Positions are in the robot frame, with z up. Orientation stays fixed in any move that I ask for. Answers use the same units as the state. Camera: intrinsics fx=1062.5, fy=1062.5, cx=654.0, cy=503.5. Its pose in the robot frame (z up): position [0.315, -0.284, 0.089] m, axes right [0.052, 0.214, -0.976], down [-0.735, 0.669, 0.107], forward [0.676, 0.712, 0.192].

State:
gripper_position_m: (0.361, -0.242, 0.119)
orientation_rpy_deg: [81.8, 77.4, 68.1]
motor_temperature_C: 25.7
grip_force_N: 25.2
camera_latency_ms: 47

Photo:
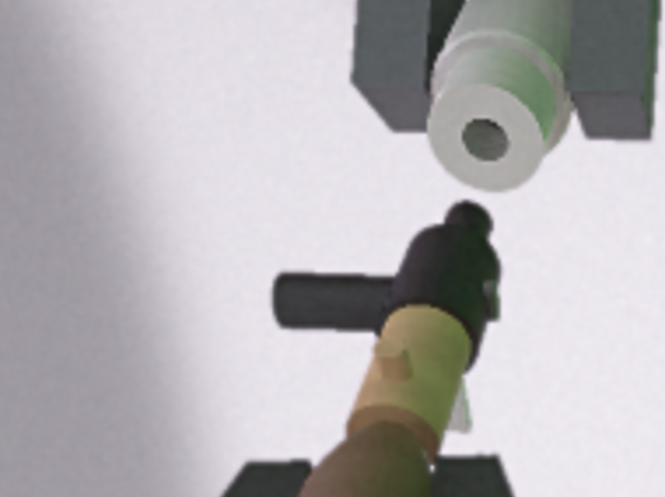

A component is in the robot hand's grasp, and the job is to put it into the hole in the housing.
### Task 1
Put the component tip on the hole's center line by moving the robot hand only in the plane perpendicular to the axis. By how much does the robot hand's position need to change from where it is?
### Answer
(0.000, 0.003, 0.003)
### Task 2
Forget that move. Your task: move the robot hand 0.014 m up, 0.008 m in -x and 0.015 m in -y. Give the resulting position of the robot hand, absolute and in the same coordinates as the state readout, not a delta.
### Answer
(0.353, -0.257, 0.133)
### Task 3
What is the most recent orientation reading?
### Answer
[81.8, 77.4, 68.1]
